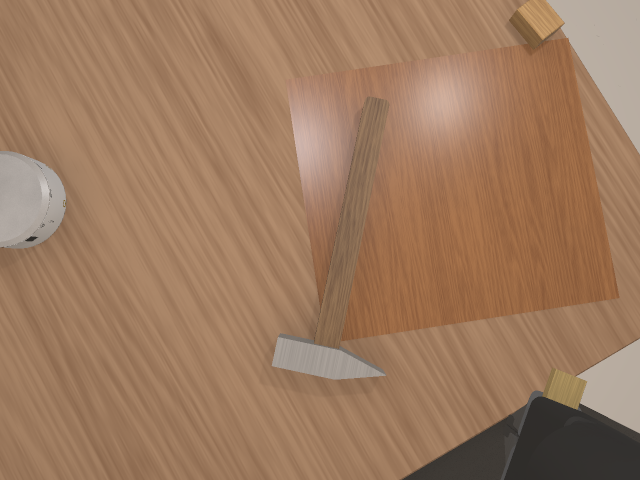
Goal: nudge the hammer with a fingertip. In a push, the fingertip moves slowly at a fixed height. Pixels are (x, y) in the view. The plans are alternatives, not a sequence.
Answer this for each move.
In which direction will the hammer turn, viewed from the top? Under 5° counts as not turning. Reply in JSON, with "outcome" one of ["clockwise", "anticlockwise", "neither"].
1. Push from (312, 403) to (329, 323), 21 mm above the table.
{"outcome": "neither"}
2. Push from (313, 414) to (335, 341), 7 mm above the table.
{"outcome": "anticlockwise"}
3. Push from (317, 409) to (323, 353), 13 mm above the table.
{"outcome": "neither"}
